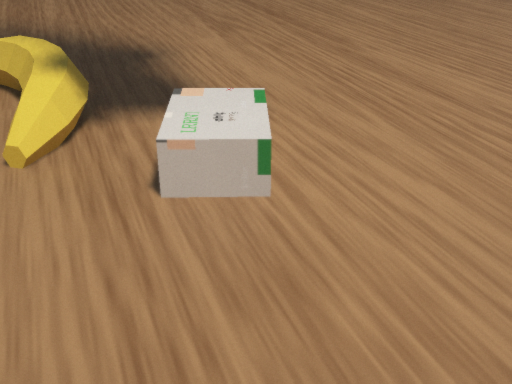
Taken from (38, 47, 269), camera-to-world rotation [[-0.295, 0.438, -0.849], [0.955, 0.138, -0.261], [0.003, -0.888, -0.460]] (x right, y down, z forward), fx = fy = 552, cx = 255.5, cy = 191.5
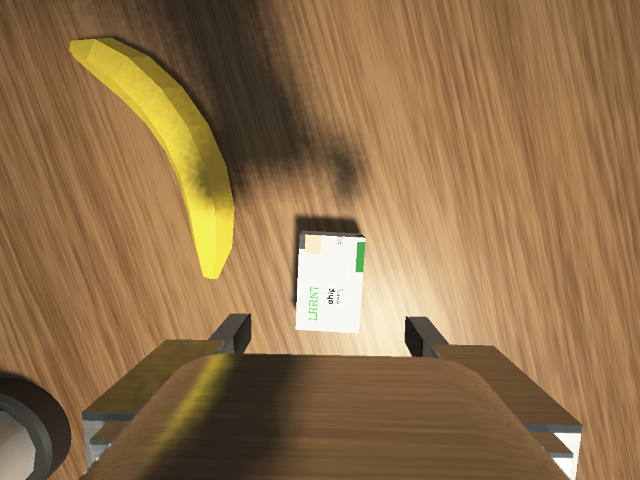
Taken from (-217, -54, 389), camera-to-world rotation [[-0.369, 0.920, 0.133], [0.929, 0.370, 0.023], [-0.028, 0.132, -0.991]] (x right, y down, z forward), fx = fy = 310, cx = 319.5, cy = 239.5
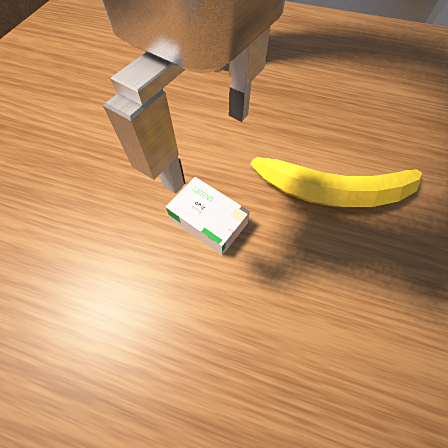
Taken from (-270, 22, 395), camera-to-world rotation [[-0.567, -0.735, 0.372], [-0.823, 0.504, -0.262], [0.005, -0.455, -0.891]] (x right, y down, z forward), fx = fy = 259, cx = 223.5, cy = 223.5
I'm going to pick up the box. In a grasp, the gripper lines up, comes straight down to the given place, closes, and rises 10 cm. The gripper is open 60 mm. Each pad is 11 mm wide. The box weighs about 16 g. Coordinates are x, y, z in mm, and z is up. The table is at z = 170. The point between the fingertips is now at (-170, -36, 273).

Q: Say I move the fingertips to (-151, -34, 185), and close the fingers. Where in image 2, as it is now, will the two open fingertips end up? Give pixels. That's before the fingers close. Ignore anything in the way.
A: (277, 298) and (365, 300)

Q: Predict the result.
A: It's held firmly, and lifts cleanly.
